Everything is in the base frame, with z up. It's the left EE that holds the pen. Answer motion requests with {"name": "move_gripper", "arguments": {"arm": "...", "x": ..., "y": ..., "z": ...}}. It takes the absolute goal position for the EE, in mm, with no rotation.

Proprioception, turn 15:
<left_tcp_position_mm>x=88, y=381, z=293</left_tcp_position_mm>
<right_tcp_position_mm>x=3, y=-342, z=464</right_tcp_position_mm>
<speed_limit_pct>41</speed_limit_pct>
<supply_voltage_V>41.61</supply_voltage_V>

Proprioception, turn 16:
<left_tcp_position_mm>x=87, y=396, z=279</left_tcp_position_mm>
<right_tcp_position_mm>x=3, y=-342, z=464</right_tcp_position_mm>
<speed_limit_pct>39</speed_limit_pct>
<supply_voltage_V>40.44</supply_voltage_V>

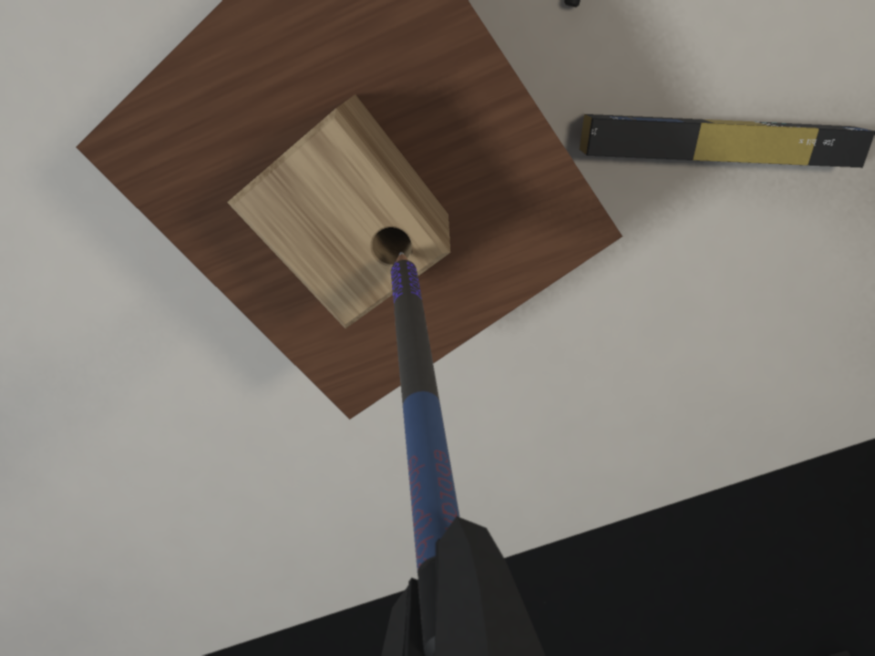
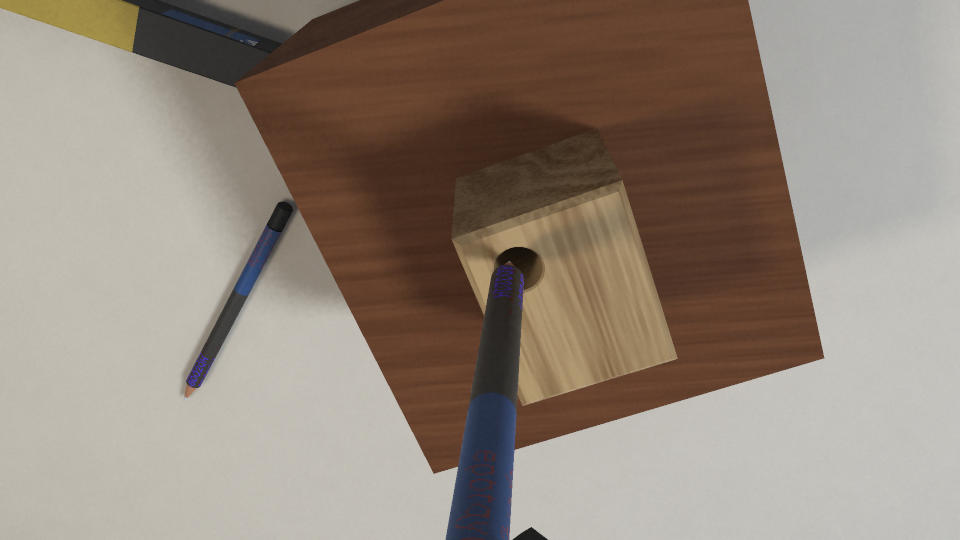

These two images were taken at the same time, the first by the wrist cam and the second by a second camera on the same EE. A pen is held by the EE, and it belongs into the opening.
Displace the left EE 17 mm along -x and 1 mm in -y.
{"name": "move_gripper", "arguments": {"arm": "left", "x": 70, "y": 395, "z": 279}}
